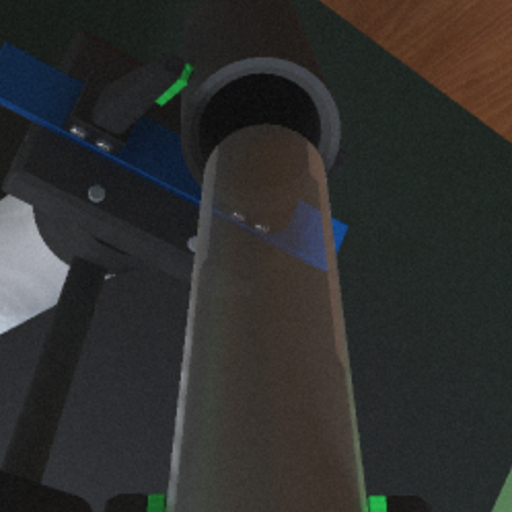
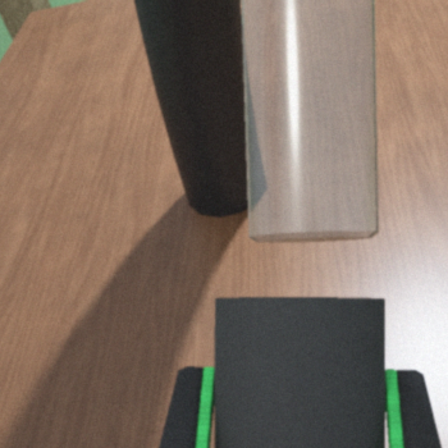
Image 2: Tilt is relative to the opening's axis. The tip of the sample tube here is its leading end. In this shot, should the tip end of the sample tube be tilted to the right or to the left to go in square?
It should be tilted to the left.
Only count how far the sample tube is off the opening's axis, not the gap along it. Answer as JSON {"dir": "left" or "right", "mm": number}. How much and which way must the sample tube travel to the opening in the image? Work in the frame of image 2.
{"dir": "left", "mm": 2.9}
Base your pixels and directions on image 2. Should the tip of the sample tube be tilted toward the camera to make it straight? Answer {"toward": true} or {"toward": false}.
{"toward": true}
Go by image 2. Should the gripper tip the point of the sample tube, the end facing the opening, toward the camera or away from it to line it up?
Toward the camera
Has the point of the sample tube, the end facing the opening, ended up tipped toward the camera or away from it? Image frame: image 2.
Away from it
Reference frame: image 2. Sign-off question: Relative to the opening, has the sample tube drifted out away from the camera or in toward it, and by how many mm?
In toward the camera, 4.4 mm
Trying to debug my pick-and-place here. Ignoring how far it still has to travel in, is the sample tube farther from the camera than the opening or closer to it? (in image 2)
Closer
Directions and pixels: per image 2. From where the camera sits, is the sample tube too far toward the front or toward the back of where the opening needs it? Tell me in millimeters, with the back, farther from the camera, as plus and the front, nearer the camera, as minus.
-4.4 mm
